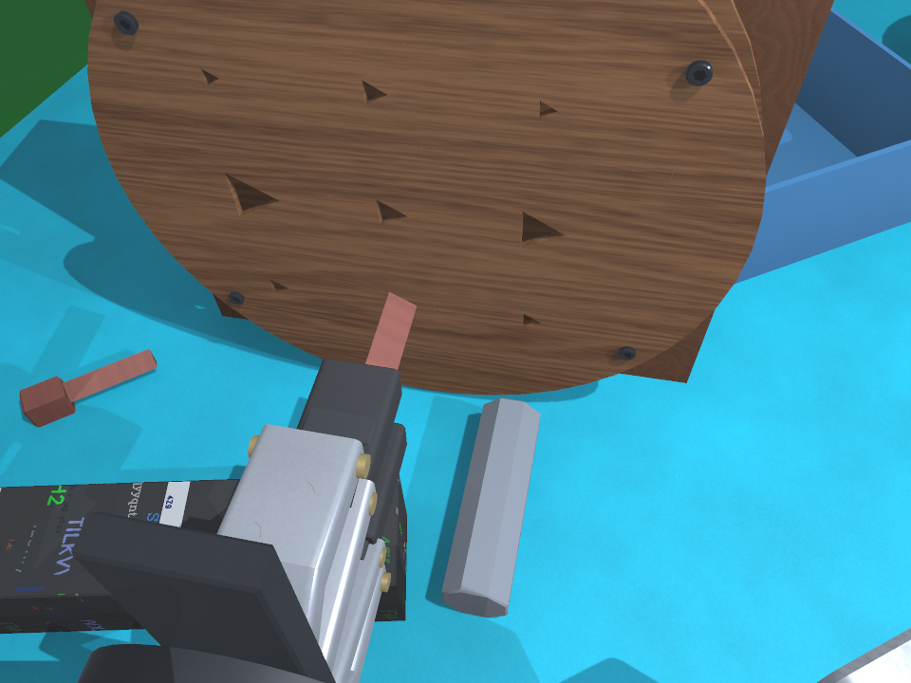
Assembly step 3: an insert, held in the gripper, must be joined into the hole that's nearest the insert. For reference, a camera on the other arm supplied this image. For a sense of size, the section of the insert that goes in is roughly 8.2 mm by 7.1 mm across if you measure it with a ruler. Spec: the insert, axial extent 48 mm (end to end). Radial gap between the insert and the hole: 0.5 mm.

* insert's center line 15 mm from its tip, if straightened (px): (384, 348)
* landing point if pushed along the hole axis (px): (425, 220)
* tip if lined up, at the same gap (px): (358, 295)
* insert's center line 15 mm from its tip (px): (384, 349)
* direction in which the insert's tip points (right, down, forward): [0.21, -0.81, 0.55]
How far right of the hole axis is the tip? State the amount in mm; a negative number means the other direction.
10.7
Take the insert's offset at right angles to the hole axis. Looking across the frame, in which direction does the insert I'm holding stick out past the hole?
To the right.
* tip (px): (399, 302)
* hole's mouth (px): (388, 214)
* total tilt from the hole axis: 3°
